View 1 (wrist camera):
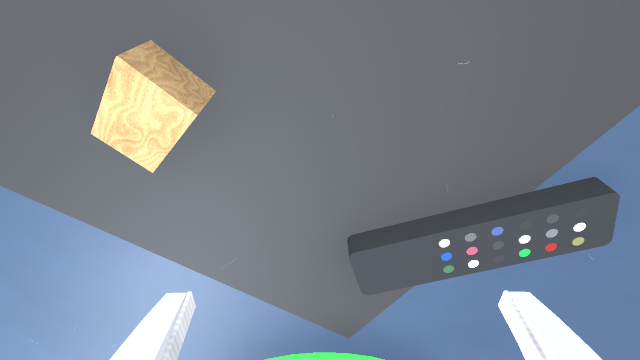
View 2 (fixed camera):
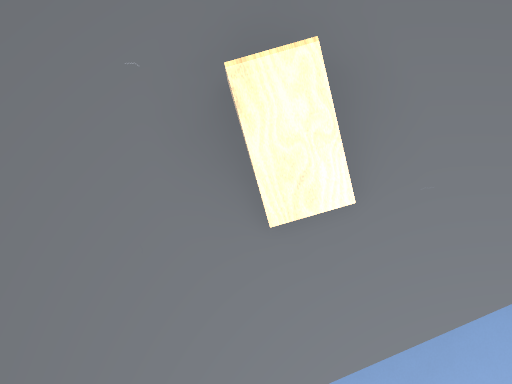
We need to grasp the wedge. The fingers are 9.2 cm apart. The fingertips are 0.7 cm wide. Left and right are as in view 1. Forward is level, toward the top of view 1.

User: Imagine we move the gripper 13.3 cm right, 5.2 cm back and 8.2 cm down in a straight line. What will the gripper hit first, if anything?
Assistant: Nothing
